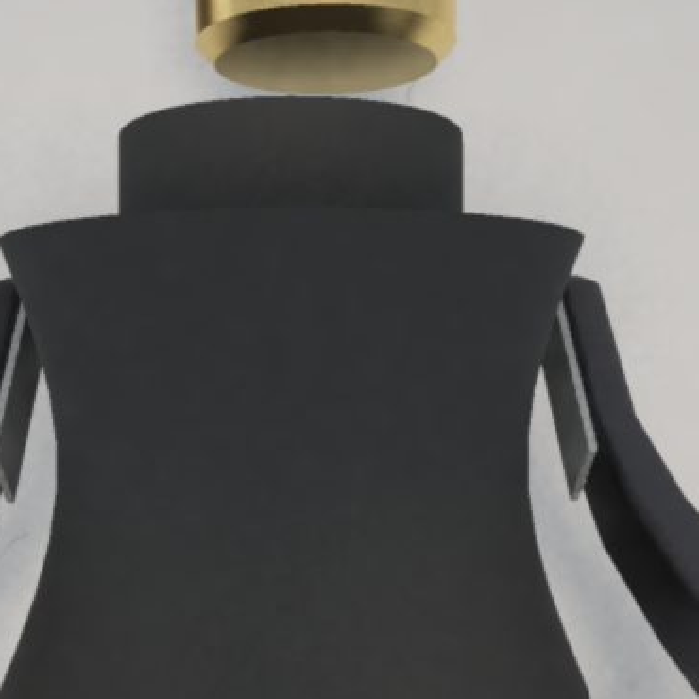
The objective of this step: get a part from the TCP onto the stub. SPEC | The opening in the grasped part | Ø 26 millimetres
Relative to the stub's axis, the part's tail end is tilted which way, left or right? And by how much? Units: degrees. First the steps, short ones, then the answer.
Leading end at [290, 137]
50 mm back along its center line: [293, 651]
If it were straight, that would be at [293, 651]
The difference has a component of 0.0 px right
At about 10.33 px/mm, that's 0.0 / 10.33 = 0.0 mm
Its tail end leans asin(0.0 / 50) = 0° that way
Final answer: 0 degrees

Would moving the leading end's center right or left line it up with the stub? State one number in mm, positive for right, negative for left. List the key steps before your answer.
Leading end at [290, 137], stub at [325, 66]
Gap along the axis ≈ 5.9 mm
Pushed straight on, it lands at [290, 78]
Its miss has a component of 35.4 px left
Scale that way ≈ 10.39 px/mm
Offset = 35.4 / 10.39 = 3.4 mm
Final answer: 3.4

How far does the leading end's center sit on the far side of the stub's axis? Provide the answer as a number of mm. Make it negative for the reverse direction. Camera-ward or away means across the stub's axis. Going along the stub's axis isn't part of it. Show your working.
Leading end at [290, 137], stub at [325, 66]
Gap along the axis ≈ 5.9 mm
Pushed straight on, it lands at [290, 78]
Its miss has a component of 11.4 px away from the camera
Scale that way ≈ 2.86 px/mm
Offset = 11.4 / 2.86 = 4.0 mm
Final answer: 4.0
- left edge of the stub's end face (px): [214, 67]
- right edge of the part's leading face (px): [460, 136]
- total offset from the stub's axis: 5.2 mm
